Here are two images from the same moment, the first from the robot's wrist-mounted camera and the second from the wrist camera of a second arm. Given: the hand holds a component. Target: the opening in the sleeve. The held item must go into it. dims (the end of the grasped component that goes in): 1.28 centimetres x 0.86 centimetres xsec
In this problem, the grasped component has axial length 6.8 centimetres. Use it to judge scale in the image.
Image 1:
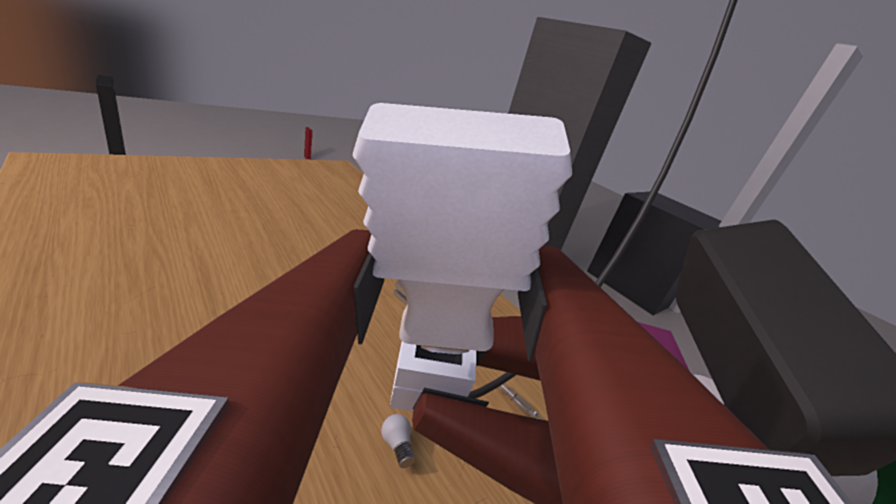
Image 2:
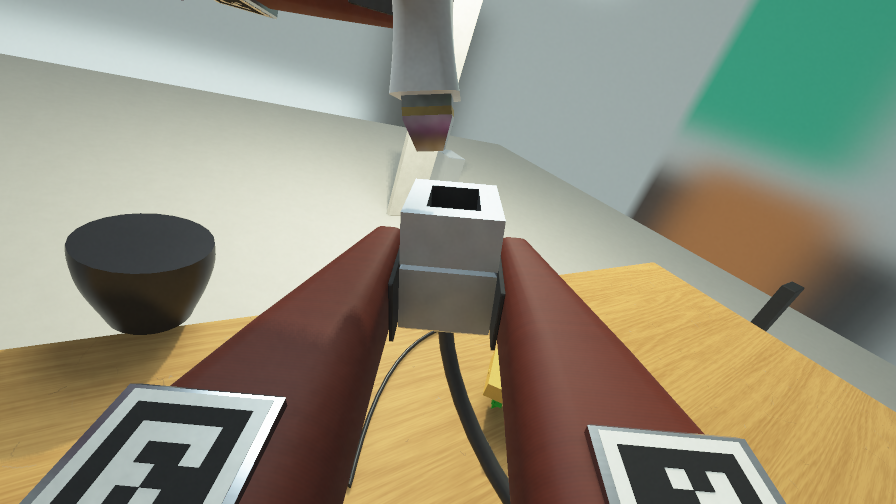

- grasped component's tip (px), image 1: (445, 345)
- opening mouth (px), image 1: (439, 346)
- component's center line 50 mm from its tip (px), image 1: (457, 215)
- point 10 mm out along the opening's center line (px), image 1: (446, 327)
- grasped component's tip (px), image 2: (431, 150)
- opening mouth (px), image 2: (454, 197)
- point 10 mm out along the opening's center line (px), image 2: (459, 147)
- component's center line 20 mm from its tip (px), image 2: (426, 34)
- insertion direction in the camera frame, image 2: [-0.08, 0.90, 0.43]
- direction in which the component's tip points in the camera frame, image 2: [0.03, 0.95, 0.30]
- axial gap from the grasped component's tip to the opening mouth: 9.1 mm
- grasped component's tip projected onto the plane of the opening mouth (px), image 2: (429, 195)
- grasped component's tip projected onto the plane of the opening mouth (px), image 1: (439, 362)
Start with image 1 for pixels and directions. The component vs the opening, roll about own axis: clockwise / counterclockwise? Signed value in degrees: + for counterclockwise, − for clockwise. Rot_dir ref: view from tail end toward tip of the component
0
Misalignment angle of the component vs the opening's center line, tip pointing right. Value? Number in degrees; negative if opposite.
7
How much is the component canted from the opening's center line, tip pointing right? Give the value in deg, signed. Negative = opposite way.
7
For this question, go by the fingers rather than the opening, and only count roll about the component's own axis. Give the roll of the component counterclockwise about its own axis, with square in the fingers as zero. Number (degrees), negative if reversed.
0
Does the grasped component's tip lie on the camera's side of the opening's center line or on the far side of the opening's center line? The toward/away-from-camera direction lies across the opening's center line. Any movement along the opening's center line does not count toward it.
camera's side
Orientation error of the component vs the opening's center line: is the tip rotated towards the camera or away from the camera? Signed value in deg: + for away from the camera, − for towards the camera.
8
